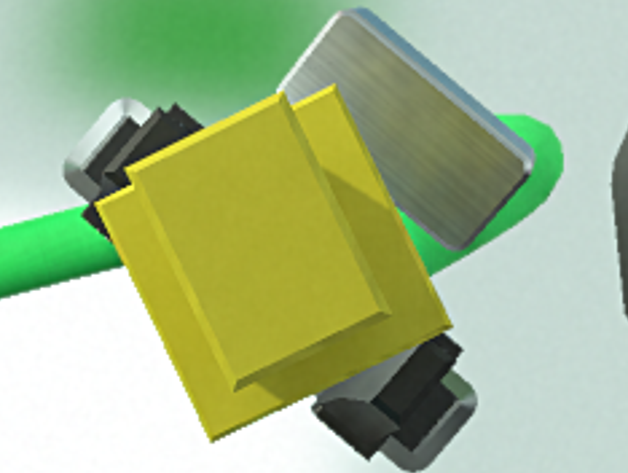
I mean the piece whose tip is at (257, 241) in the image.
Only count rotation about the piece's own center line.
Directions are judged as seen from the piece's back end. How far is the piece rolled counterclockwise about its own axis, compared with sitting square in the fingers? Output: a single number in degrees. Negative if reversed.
24

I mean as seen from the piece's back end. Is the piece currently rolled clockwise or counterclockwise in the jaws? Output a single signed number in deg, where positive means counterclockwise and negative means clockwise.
24

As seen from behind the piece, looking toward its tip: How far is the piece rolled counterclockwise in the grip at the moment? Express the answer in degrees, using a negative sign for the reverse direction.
24
